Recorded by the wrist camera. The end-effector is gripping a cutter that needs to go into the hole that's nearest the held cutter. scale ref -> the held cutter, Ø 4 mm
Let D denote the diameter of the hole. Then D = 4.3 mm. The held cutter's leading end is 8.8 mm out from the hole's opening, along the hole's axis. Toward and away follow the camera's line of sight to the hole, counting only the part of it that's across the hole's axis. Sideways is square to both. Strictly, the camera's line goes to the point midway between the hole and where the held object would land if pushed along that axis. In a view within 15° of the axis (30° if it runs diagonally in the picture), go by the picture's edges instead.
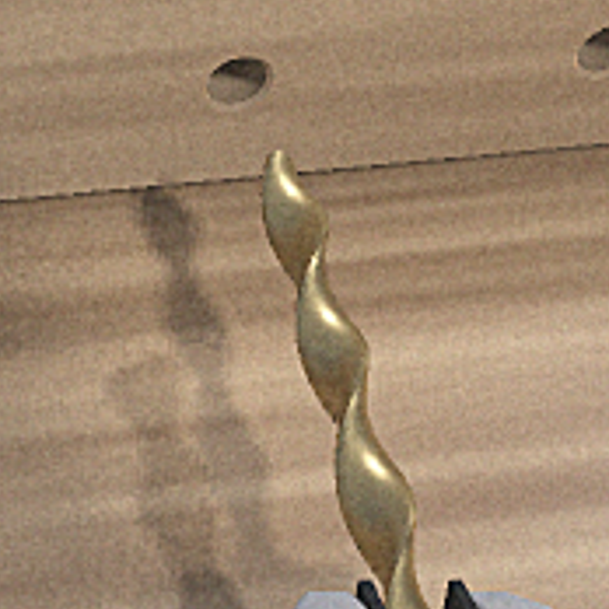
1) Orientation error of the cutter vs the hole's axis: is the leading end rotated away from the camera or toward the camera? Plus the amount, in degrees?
0 degrees
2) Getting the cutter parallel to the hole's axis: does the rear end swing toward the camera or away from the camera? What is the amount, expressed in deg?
0 degrees
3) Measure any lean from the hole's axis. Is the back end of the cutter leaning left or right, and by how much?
Left, 8°
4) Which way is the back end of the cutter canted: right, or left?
It's canted left.
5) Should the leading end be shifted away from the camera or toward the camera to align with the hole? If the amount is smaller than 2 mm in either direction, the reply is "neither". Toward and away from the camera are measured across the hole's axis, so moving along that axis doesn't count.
neither
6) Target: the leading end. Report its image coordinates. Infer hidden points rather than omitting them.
(281, 169)
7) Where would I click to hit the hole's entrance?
(238, 84)
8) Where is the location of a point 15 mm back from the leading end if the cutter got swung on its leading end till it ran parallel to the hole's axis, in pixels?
(370, 345)
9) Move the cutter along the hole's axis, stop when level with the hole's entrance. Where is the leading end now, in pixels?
(237, 83)
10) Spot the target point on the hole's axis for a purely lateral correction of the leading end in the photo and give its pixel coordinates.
(282, 170)
